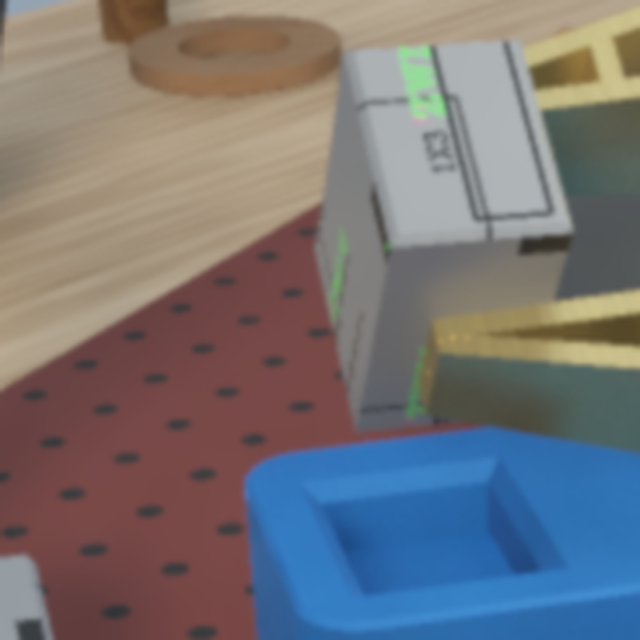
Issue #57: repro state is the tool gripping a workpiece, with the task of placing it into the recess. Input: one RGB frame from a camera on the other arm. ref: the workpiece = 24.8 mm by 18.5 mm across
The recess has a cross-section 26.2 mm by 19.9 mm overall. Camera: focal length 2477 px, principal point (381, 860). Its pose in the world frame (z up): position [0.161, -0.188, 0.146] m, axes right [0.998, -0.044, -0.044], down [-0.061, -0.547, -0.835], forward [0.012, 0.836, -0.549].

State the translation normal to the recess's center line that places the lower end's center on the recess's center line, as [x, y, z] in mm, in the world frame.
[0.3, -11.3, 0.0]

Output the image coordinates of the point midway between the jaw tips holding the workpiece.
(401, 256)

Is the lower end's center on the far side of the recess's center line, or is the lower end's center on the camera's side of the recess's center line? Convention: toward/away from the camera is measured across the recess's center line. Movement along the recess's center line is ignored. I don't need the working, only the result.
Far side

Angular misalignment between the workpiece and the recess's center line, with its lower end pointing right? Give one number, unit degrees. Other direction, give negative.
-9

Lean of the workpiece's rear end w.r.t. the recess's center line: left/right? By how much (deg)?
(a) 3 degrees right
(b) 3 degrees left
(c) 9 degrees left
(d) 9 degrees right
d

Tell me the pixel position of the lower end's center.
(415, 336)

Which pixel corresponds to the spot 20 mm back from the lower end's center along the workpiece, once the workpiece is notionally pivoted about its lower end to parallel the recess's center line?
(408, 159)

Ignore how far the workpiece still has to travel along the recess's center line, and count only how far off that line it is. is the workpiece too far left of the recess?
yes

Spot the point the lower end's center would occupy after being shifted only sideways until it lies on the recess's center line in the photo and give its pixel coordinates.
(423, 375)

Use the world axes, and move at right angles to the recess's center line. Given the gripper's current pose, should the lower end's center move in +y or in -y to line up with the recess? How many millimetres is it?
11.3 mm -y

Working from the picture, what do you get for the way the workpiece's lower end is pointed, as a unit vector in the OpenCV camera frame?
[-0.12, 0.42, 0.90]

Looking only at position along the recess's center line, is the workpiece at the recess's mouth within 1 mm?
No

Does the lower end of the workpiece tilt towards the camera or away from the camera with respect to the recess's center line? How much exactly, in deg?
32 degrees away

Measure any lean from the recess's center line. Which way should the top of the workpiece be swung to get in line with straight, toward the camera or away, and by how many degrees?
Away from the camera, 32°

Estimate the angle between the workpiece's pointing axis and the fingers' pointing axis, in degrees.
90

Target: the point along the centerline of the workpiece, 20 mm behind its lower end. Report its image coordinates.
(440, 219)

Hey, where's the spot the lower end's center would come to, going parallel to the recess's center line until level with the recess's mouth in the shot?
(420, 481)

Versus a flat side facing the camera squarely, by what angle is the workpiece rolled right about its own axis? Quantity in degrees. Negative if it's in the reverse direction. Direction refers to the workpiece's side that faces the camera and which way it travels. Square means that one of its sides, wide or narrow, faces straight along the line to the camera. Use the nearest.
21

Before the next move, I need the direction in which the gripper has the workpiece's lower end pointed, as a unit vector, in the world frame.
[-0.13, 0.53, -0.84]

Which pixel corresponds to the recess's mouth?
(429, 523)
